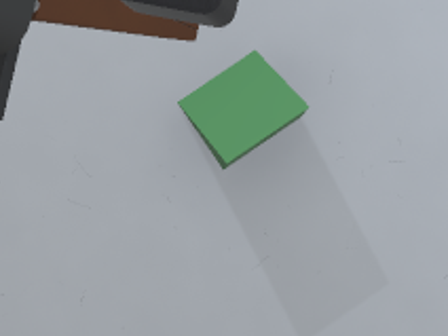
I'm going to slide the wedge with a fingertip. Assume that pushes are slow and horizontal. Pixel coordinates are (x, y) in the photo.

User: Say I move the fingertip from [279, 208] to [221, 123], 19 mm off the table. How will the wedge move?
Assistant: It slides, and turns clockwise by about 55° (seen from above).
